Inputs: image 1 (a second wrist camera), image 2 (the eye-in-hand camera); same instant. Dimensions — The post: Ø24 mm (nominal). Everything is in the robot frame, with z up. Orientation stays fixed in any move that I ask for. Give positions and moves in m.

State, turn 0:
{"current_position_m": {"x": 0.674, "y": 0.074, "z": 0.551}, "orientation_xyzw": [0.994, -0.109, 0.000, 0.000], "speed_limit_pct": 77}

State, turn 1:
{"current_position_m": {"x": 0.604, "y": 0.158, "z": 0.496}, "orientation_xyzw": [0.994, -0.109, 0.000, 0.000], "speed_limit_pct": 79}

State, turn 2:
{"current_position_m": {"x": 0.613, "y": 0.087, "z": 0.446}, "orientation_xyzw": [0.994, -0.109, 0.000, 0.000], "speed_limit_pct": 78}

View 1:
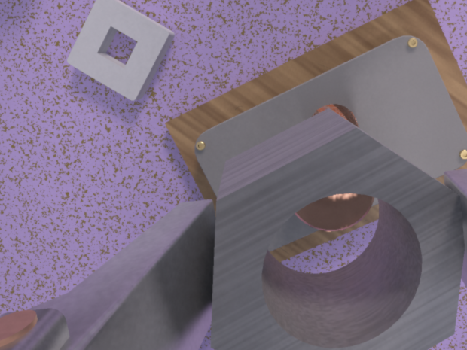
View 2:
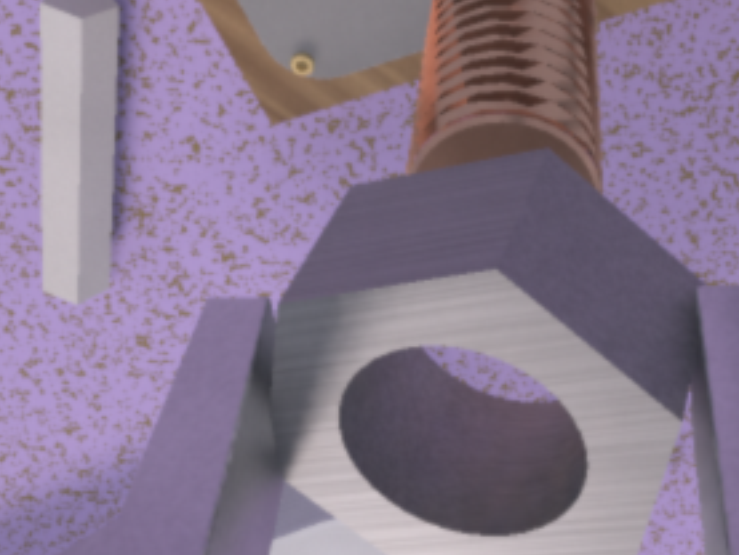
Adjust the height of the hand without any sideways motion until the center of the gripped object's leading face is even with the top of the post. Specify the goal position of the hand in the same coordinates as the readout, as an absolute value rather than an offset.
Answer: {"x": 0.613, "y": 0.087, "z": 0.426}
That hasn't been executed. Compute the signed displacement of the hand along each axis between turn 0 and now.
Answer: {"x": -0.061, "y": 0.013, "z": -0.105}
